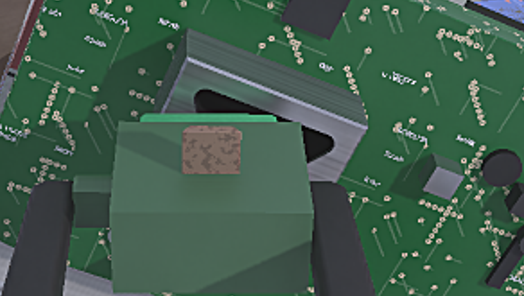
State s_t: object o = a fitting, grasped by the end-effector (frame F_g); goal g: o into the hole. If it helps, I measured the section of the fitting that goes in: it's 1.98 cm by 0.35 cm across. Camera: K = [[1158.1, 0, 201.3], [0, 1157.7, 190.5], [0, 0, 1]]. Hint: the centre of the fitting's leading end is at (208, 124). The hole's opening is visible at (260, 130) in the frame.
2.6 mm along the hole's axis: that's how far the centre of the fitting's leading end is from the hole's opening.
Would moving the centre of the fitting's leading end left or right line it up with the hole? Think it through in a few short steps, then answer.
Tip at (208, 124), hole at (260, 130)
Gap along the axis ≈ 2.6 mm
Pushed straight in, it lands at (208, 115)
Its miss has a component of 51.5 px left
Scale that way ≈ 6.71 px/mm
Offset = 51.5 / 6.71 = 7.7 mm
=> Right
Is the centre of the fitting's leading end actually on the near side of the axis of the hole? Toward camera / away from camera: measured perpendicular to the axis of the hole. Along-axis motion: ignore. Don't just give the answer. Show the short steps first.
Tip at (208, 124), hole at (260, 130)
Gap along the axis ≈ 2.6 mm
Pushed straight in, it lands at (208, 115)
Its miss has a component of 17.9 px to the near side
Scale that way ≈ 5.92 px/mm
Offset = 17.9 / 5.92 = 3.0 mm
=> Yes
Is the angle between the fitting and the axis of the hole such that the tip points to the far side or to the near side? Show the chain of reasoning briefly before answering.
If it were straight, the fitting would be seen about 28° from end-on
It's seen about 31° from end-on
Its rear end leans 31 - 28 = 3° to the far side, so its tip points to the near side
=> Near side
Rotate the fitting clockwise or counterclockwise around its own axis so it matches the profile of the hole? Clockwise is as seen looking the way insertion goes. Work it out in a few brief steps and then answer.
Across its tip, its midline runs from (146, 123) to (270, 124)
Matched to the hole, that would run from (150, 102) to (264, 144)
So it's rolled about 23° counterclockwise
=> Clockwise
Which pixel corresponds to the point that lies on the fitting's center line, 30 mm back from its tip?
(210, 248)
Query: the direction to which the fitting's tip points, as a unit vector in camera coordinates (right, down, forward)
[-0.01, -0.57, 0.82]
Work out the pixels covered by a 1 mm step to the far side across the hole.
5.9
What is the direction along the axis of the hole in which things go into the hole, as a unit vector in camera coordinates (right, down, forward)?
[0.00, -0.52, 0.85]
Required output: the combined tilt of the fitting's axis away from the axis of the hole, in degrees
3 degrees
